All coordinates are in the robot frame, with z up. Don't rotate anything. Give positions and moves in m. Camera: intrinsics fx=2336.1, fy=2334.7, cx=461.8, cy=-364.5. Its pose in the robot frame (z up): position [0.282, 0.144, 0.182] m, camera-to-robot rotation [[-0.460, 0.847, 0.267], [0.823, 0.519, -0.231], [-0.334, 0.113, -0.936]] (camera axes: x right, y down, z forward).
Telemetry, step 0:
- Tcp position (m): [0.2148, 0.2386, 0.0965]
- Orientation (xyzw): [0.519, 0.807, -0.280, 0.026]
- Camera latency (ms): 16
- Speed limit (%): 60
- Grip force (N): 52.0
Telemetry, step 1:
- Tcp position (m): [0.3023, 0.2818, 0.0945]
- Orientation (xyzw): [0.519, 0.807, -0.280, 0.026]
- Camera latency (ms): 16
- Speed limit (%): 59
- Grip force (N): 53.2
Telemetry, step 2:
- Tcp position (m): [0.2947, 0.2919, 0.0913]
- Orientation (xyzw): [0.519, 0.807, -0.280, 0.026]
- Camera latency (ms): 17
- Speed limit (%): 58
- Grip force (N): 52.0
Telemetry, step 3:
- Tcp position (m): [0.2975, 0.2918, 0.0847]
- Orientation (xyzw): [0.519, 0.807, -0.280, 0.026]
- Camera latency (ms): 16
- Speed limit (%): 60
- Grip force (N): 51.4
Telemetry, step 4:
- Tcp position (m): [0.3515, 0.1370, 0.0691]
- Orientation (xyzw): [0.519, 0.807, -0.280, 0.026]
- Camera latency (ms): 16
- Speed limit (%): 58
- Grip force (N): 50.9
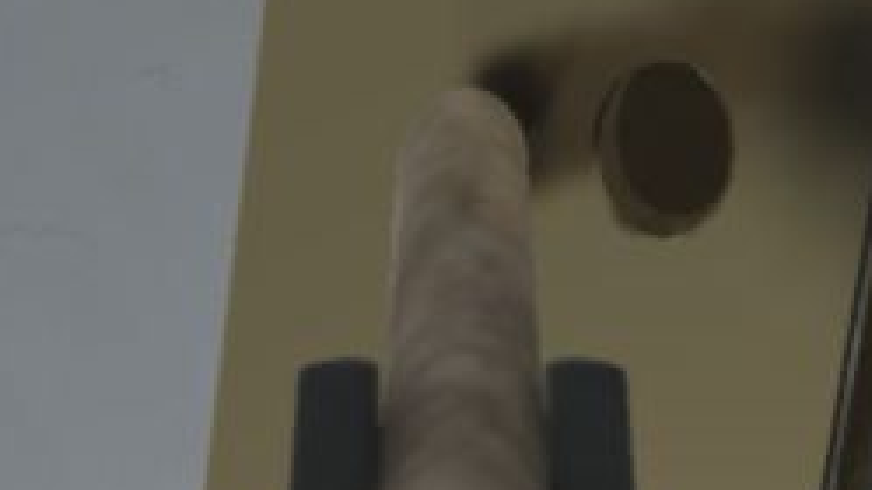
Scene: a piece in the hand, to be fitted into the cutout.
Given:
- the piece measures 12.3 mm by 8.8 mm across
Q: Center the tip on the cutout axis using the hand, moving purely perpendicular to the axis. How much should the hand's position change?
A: [-0.0076, 0.0107, 0.0000]

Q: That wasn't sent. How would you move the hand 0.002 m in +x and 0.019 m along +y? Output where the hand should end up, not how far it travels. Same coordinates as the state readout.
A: [0.3535, 0.1560, 0.0691]

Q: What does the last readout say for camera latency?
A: 16 ms

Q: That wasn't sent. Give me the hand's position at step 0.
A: [0.2148, 0.2386, 0.0965]

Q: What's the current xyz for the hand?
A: [0.3515, 0.1370, 0.0691]
